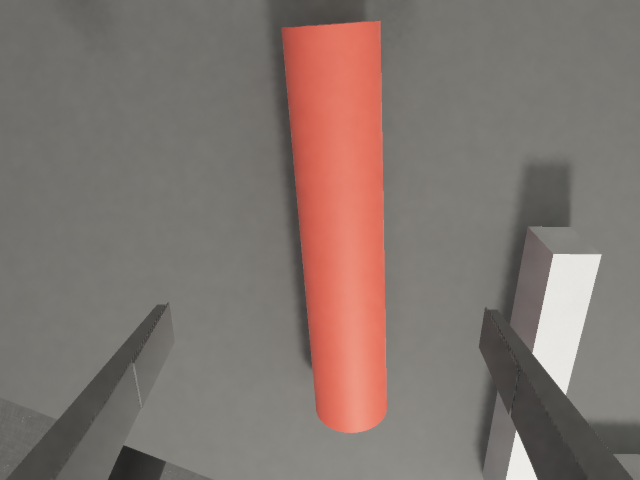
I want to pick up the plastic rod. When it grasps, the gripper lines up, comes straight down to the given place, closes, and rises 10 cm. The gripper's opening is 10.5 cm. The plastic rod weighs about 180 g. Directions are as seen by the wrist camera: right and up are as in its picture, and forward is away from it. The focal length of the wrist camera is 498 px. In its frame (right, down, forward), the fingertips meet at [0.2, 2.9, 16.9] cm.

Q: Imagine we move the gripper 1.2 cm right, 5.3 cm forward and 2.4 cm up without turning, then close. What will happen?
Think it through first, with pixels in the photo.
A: Open fingertips: [234, 249] and [469, 252]
Their height above the table: 2.3 cm
Way in: clear.
The fingers overlap it by 1.5 cm from their tips.
Width at the pads: 3.7 cm
Once gripped, the pads press on it about 15° from head-on.
Weight: about 180 g
Center of mass: [342, 246], 0.0 cm horizontally from the middle of where it's gripped
The pads can hold that.
Answer: It's held firmly, and lifts cleanly.

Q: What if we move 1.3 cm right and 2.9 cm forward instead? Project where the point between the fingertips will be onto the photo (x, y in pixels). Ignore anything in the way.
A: [358, 312]

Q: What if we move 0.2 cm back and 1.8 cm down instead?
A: [325, 380]

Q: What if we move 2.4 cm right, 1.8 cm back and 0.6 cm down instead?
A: [405, 355]

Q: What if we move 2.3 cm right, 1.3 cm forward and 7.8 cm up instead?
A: [388, 104]

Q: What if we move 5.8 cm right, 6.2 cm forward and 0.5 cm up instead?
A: [450, 292]

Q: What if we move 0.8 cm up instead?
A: [325, 300]

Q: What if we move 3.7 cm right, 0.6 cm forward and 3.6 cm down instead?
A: [432, 425]

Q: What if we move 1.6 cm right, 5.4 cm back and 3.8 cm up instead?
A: [398, 199]
